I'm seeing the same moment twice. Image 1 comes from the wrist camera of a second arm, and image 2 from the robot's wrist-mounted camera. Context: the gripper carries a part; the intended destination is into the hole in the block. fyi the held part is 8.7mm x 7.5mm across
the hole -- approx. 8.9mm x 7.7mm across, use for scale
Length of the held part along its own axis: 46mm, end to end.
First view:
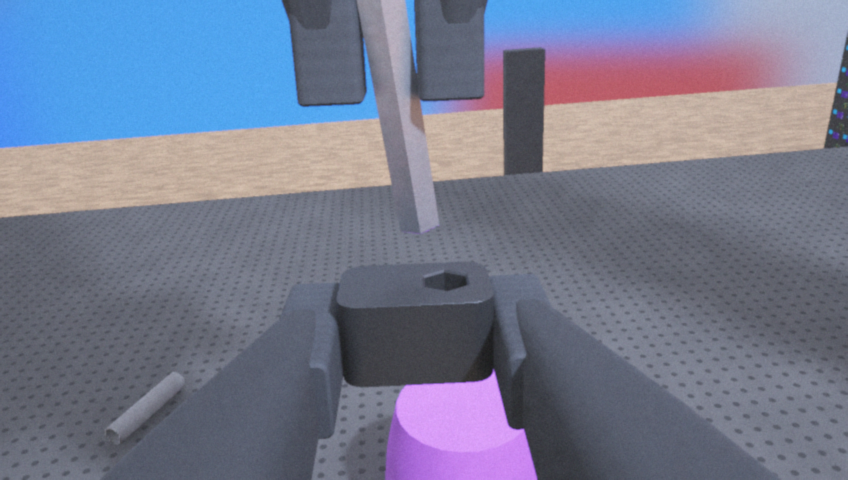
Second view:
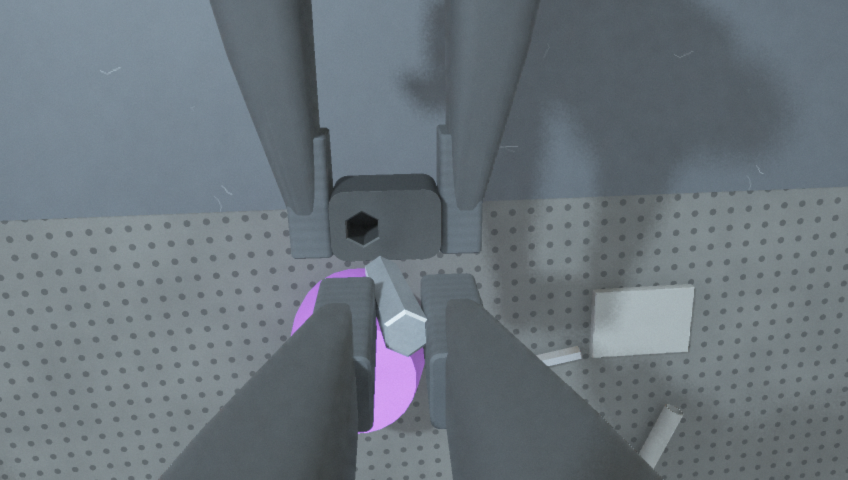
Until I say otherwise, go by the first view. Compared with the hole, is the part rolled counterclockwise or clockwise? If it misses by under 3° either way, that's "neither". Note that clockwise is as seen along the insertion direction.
neither
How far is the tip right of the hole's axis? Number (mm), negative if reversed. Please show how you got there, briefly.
Tip at (419, 224), hole at (445, 279)
Gap along the axis ≈ 8.1 mm
Pushed straight in, it lands at (420, 263)
Its miss has a component of 24.1 px left
Scale that way ≈ 5.21 px/mm
Offset = 24.1 / 5.21 = 4.6 mm
Answer: -4.6
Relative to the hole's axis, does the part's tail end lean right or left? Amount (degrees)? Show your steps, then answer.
Tip at (419, 224)
30 mm back along its center line: (393, 72)
If it were straight, that would be at (412, 64)
The difference has a component of 18.9 px left
At about 5.76 px/mm, that's 18.9 / 5.76 = 3.3 mm
Its tail end leans asin(3.3 / 30) = 6° that way, so its tip points right
Answer: left, 6°
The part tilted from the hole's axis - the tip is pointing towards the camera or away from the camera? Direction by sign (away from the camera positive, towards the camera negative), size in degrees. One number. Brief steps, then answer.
If it were straight, the part would be seen about 71° from end-on
It's seen about 61° from end-on
Its tail end leans 71 - 61 = 10° towards the camera, so its tip points away from the camera
Answer: +10
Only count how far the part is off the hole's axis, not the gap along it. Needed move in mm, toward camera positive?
8.3 mm
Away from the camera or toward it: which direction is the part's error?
Away from the camera.
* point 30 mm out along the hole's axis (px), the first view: (441, 117)
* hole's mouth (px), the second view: (362, 229)
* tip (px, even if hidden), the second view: (381, 272)
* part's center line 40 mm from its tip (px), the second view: (402, 323)
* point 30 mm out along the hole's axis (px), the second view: (357, 277)
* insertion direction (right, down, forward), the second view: [-0.04, -0.35, 0.94]
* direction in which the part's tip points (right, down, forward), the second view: [-0.15, -0.18, 0.97]
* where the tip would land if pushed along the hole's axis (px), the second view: (381, 260)
